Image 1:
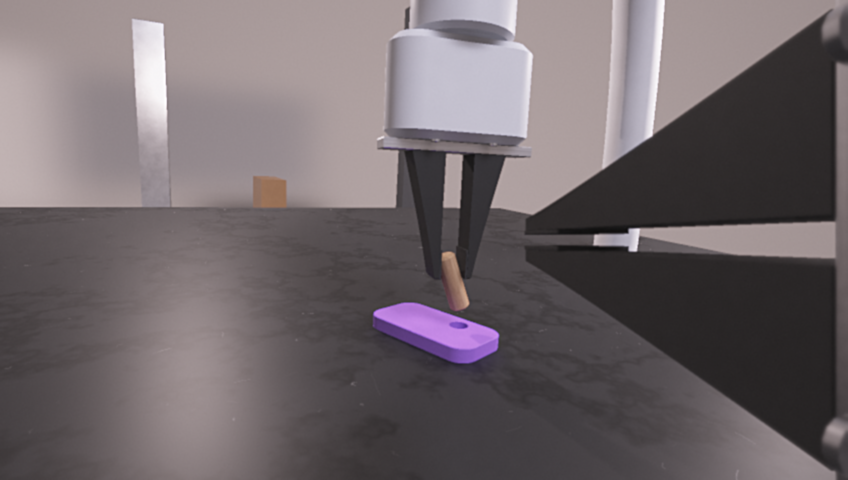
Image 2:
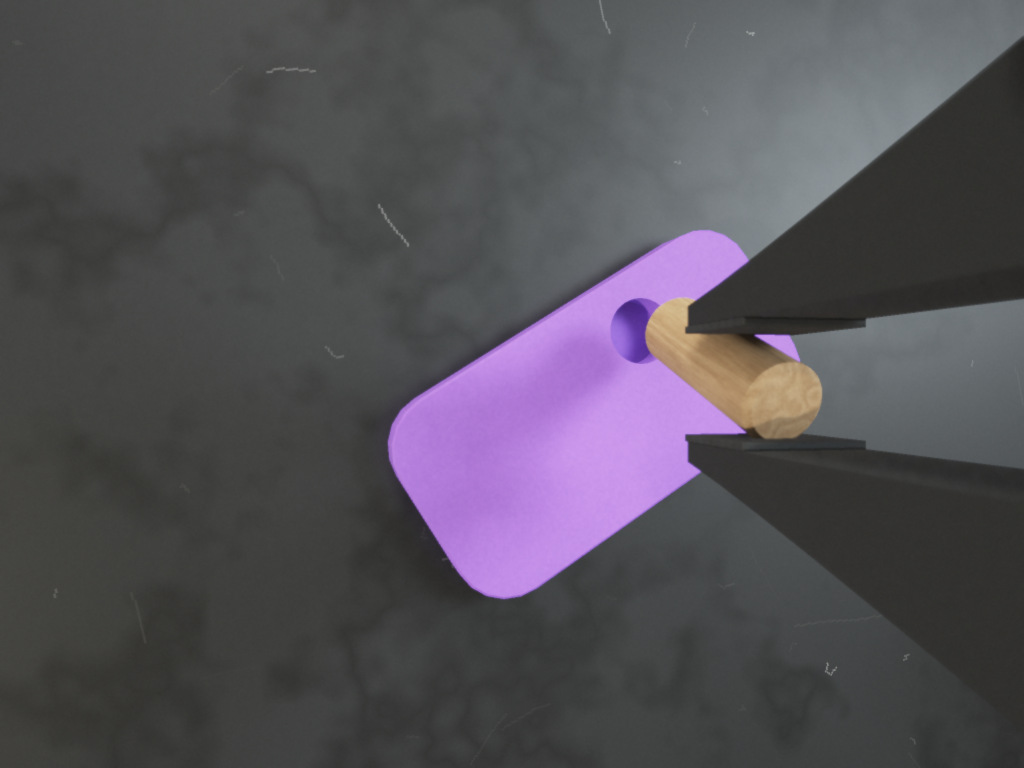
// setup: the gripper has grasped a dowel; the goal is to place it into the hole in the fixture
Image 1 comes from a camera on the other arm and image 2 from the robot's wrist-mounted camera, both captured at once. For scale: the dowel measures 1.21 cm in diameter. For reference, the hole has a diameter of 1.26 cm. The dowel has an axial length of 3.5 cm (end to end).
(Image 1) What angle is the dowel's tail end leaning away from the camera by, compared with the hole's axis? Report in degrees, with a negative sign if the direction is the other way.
-9
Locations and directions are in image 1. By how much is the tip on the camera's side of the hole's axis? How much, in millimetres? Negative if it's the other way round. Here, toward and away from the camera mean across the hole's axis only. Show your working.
Image 1: tip at (459, 306), hole at (458, 325)
Image 2: tip at (675, 329), hole at (641, 330)
Let g be the gap along the axis, d the offset away from image 1's camera, and s the offset to the right in image 1
s ≈ -0.1 mm
In image 1 it looks 11.4 mm out along the axis: 0.94 g + 0.35 d = 11.4
In image 2 it looks 5.9 mm out along the axis: 0.4 g - 0.78 d + 0.48 s = 5.9
Solving: g = 12.6 mm, d = -1.2 mm
Answer: 1.2
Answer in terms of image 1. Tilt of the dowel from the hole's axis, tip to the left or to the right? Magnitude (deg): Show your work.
Tip at (459, 306)
30 mm back along its center line: (446, 263)
If it were straight, that would be at (463, 259)
The difference has a component of 16.3 px to the left
At about 1.65 px/mm, that's 16.3 / 1.65 = 9.9 mm
Its tail end leans asin(9.9 / 30) = 19° that way, so its tip points to the right
Answer: right, 19 degrees
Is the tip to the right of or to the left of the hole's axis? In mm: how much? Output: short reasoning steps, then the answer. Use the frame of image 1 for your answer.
Tip at (459, 306), hole at (458, 325)
Gap along the axis ≈ 12.6 mm
Pushed straight in, it lands at (458, 325)
Its miss has a component of 0.1 px to the left
Scale that way ≈ 1.59 px/mm
Offset = 0.1 / 1.59 = 0.1 mm
Answer: left, 0.1 mm
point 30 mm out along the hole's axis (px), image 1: (462, 279)
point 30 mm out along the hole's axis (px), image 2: (719, 318)
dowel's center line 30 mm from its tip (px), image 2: (765, 392)
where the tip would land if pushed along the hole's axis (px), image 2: (646, 333)
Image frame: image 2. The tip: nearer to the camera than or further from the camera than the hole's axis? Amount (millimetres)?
further, 1.0 mm
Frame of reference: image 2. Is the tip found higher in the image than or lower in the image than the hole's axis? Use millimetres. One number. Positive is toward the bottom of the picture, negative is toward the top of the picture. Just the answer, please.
0.7
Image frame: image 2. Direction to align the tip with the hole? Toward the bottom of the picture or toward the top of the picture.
up
